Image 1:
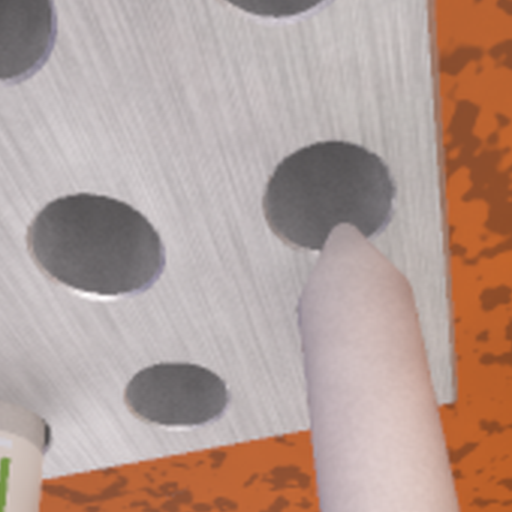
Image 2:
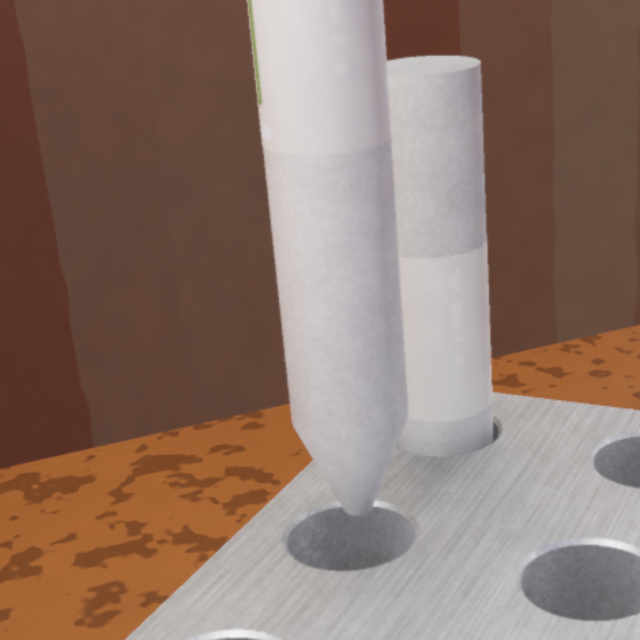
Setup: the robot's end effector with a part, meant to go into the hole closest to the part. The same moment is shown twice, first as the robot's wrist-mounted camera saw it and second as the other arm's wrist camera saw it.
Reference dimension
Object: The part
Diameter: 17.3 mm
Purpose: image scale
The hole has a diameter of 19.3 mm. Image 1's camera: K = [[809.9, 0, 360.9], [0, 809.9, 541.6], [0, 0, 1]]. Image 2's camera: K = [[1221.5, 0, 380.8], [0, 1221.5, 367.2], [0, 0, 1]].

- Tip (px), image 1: (344, 234)
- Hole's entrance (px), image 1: (330, 202)
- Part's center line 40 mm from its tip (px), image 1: (377, 440)
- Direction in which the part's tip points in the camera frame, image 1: [-0.12, -0.87, 0.48]
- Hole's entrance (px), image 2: (350, 533)
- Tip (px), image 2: (358, 508)
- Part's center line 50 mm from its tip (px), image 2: (331, 188)
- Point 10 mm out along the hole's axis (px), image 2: (345, 474)
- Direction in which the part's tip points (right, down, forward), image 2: [0.07, 0.92, 0.39]
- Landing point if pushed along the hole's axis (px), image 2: (358, 515)
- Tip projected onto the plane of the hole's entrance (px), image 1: (343, 228)
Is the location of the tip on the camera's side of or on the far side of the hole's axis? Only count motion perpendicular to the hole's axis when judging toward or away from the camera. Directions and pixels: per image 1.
Far side
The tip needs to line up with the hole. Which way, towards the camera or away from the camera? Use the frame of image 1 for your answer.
Towards
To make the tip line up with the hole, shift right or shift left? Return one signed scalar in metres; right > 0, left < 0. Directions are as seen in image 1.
-0.0013
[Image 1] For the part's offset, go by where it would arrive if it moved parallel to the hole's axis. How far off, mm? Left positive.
-1.3 mm
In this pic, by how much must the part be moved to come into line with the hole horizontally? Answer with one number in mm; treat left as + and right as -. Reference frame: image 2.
+1.4 mm
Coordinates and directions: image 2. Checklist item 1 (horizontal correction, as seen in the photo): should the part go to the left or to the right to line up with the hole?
Left
